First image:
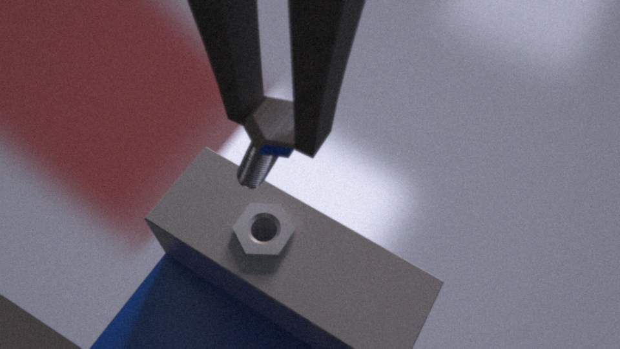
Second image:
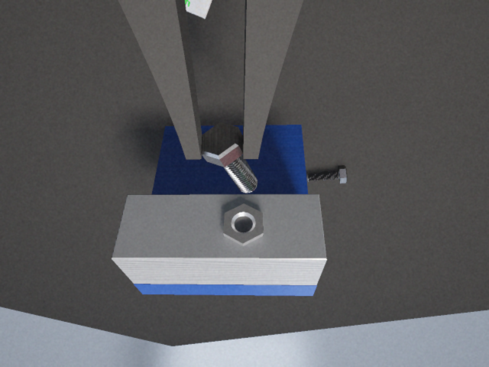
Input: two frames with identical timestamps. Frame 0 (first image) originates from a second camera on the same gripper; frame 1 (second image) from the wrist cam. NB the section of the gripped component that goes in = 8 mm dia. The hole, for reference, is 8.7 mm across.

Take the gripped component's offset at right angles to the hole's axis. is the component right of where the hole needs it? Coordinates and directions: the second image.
yes
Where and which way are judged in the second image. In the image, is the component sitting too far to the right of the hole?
Yes
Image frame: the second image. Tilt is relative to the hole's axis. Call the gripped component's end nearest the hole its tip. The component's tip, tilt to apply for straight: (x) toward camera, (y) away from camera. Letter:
x
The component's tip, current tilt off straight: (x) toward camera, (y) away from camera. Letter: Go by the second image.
y
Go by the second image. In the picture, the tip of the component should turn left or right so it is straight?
left
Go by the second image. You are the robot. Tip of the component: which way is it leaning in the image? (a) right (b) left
a
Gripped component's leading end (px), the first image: (250, 176)
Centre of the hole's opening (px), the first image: (263, 228)
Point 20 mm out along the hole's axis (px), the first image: (261, 201)
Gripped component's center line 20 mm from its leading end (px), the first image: (268, 142)
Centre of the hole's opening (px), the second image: (243, 222)
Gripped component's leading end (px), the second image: (248, 184)
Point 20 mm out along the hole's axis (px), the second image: (241, 200)
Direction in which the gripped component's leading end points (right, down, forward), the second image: [0.31, 0.46, 0.83]
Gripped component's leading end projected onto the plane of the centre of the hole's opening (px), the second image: (250, 223)
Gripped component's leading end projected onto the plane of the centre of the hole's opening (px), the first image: (256, 222)
